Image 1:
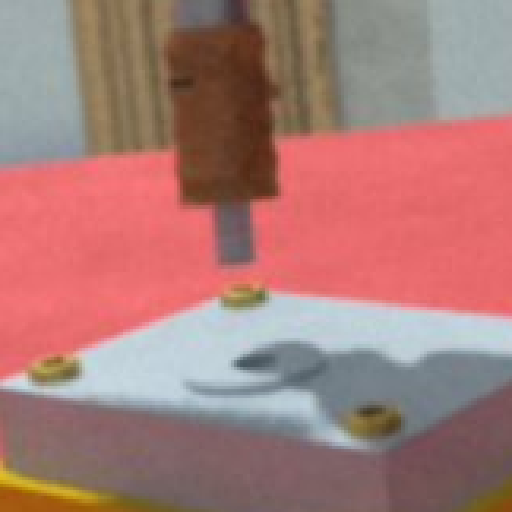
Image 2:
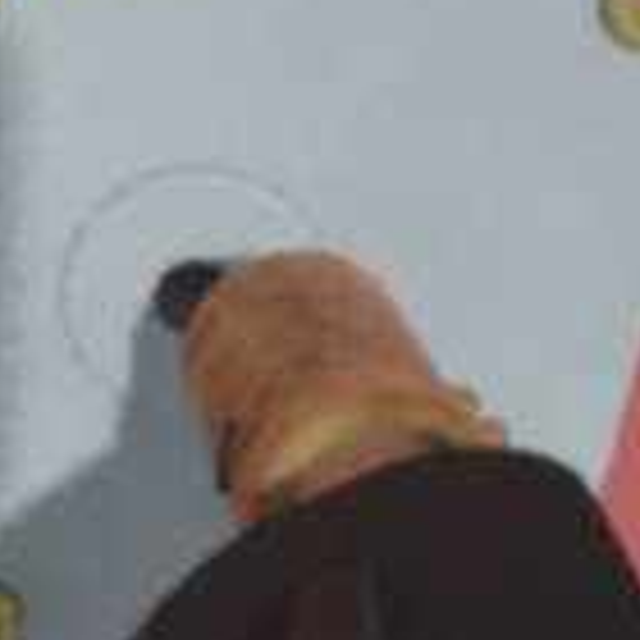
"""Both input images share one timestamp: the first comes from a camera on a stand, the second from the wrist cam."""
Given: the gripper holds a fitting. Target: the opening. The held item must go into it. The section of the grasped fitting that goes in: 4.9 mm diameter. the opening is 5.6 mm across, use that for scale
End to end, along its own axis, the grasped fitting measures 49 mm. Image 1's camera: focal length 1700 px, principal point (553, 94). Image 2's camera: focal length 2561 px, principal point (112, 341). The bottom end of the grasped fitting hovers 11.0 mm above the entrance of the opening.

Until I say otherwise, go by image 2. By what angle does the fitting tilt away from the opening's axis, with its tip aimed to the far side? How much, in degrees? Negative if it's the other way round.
4
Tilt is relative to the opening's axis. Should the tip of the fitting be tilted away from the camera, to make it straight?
No
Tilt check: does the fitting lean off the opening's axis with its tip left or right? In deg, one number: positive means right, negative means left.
-8
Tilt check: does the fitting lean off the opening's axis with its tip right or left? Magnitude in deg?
8 deg left
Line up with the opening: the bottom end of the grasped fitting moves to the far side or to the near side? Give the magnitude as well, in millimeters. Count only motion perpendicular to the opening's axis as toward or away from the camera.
3.8 mm to the far side
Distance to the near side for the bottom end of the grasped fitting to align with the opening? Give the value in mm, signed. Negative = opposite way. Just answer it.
-3.8
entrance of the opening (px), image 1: (254, 361)
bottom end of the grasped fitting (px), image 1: (236, 264)
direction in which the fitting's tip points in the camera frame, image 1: [0.10, 1.00, 0.01]
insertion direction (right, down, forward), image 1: [0.08, 0.98, 0.16]
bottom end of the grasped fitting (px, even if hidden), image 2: (270, 311)
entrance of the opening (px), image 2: (195, 298)
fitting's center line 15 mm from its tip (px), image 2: (318, 405)
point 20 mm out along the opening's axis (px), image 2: (200, 440)
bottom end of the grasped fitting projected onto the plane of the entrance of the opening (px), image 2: (263, 240)
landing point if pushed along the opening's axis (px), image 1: (245, 349)
